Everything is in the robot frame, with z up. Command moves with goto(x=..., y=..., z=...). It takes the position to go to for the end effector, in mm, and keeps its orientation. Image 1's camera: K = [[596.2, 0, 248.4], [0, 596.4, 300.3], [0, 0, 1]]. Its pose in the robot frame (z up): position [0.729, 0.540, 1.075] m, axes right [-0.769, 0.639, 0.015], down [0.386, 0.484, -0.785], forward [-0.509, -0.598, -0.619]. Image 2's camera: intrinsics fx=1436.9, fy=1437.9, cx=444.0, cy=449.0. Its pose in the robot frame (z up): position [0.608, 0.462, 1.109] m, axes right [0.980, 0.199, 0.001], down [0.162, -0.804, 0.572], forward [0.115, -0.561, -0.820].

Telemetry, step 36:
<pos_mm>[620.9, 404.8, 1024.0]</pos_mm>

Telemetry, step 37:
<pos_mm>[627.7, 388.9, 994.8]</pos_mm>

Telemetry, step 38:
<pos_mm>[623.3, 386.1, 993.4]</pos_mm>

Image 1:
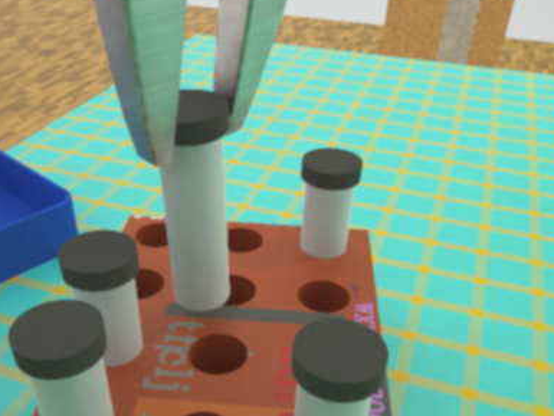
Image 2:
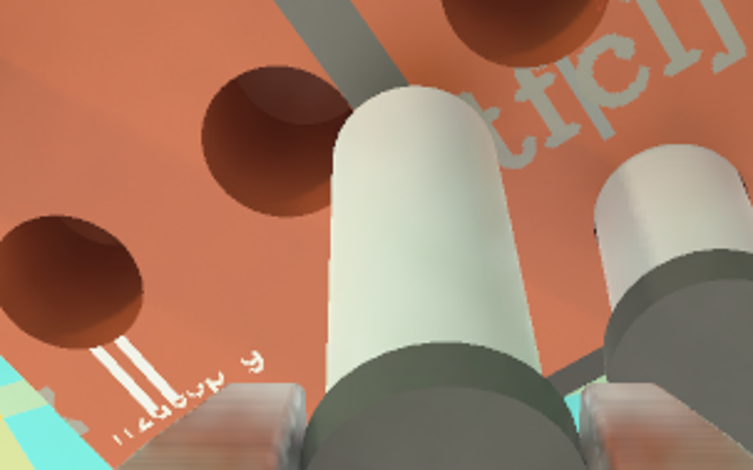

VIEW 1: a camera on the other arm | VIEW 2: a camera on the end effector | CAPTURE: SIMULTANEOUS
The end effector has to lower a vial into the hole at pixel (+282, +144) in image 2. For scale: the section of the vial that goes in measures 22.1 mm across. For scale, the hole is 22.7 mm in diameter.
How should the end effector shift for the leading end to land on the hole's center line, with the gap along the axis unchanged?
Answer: goto(x=605.1, y=381.2, z=993.4)
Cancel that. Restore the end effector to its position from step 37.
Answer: goto(x=627.7, y=388.9, z=994.8)
